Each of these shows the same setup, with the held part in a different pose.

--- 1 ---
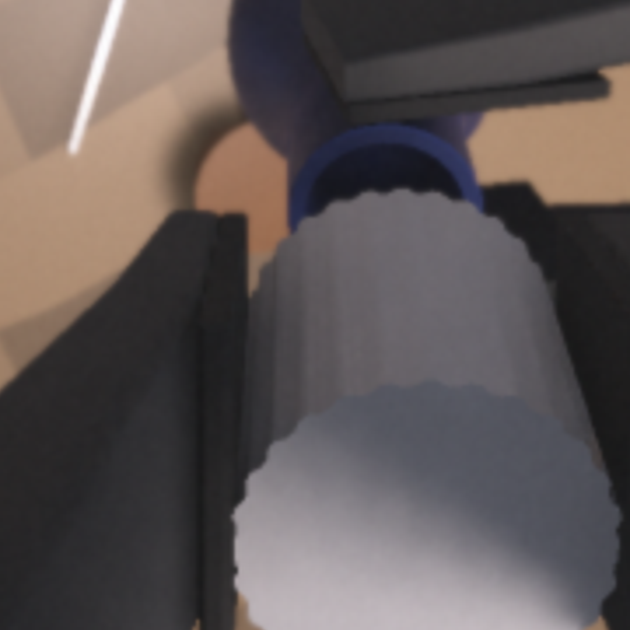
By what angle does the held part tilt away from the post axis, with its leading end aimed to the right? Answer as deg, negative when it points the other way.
0
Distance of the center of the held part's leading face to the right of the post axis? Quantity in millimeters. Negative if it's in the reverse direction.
0
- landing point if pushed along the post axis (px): (385, 217)

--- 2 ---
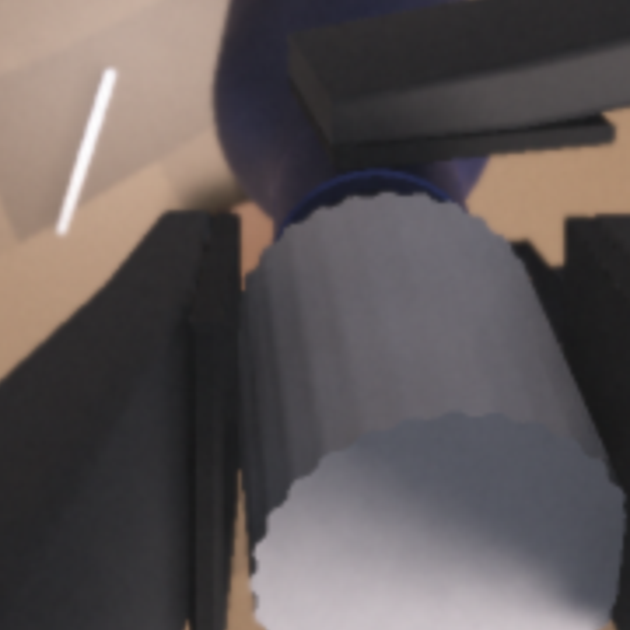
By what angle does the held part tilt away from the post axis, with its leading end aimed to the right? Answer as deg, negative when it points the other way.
-5
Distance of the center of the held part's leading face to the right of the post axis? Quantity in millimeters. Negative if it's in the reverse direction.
0
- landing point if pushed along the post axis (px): (376, 271)

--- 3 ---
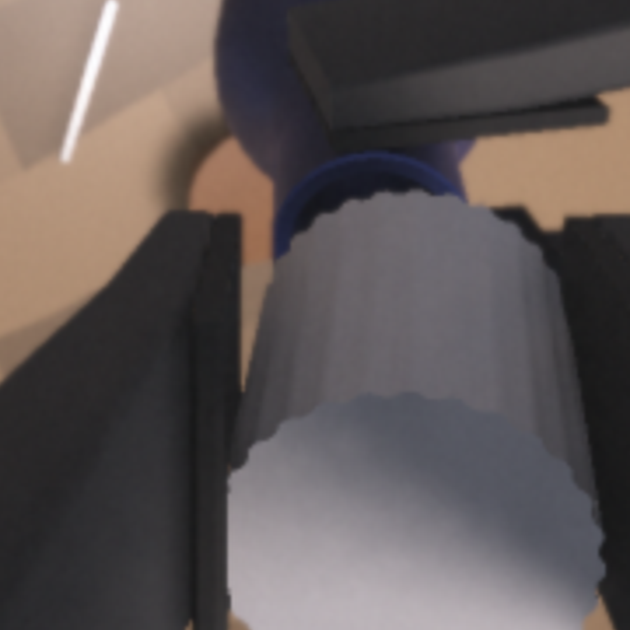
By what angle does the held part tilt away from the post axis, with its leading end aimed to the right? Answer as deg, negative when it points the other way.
5
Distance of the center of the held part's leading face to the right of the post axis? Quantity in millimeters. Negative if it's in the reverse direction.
2
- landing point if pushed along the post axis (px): (402, 246)

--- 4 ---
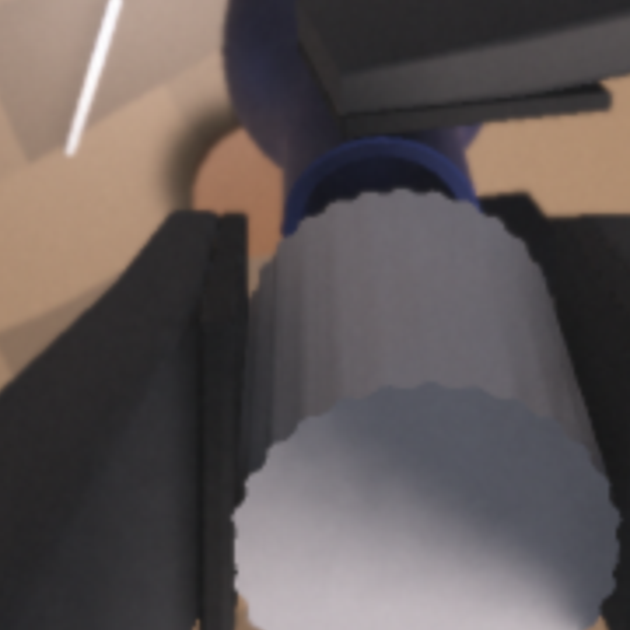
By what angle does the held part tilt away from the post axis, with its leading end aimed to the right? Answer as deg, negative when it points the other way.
0
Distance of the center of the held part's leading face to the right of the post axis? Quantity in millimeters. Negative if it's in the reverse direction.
1
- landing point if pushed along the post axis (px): (387, 231)

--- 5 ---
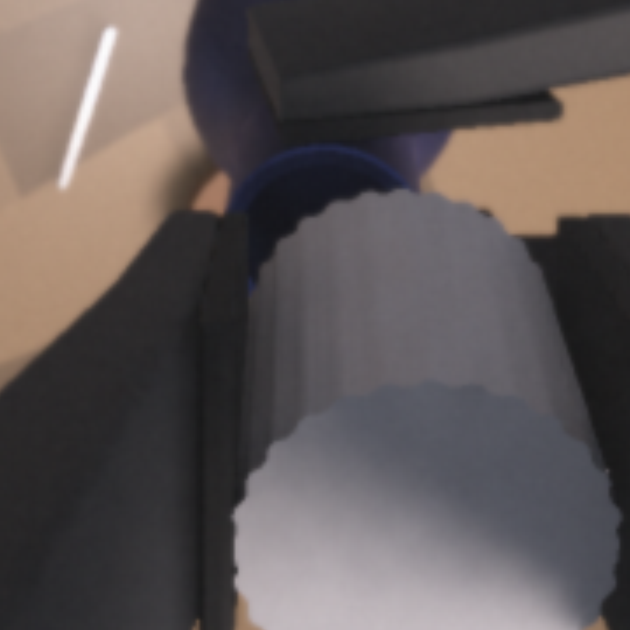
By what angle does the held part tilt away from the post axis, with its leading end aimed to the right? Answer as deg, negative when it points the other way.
-1
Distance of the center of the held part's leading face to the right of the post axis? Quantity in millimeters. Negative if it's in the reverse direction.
6
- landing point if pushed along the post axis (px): (391, 253)

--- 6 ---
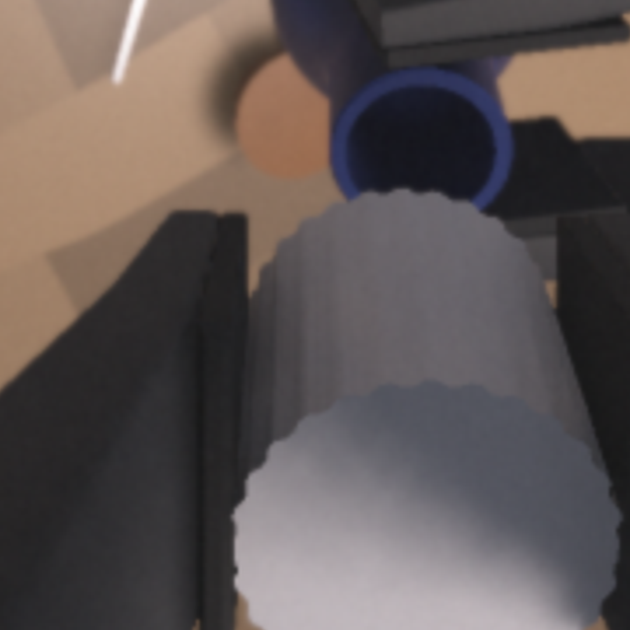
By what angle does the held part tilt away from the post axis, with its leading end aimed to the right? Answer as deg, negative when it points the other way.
-2
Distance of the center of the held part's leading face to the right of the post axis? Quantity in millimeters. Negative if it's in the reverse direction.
-3
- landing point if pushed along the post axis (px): (385, 154)

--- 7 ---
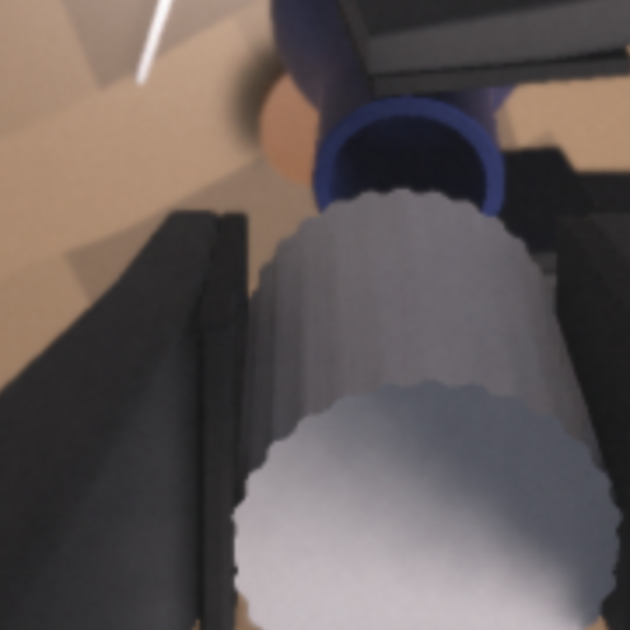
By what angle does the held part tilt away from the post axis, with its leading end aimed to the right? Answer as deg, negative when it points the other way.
-4
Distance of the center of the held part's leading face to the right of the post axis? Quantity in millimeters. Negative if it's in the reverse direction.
-1
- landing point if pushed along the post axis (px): (398, 186)

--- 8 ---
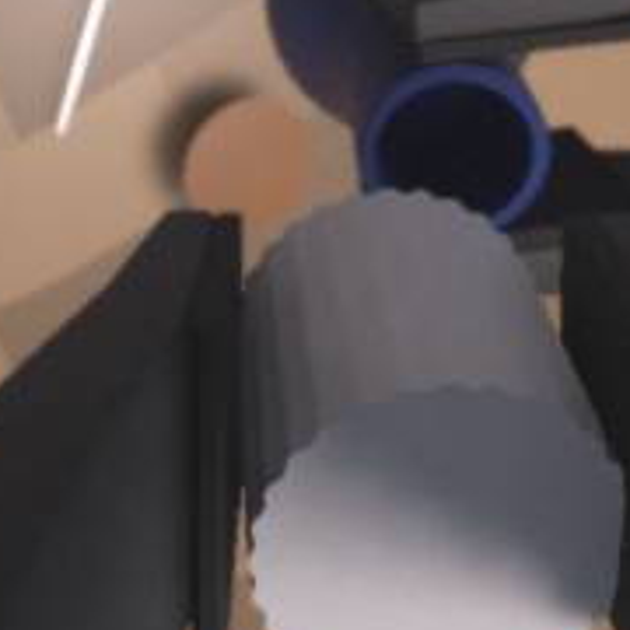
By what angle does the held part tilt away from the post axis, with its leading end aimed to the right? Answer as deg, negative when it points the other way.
-2
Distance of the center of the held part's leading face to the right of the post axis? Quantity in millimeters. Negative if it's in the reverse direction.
-9
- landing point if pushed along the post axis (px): (363, 202)
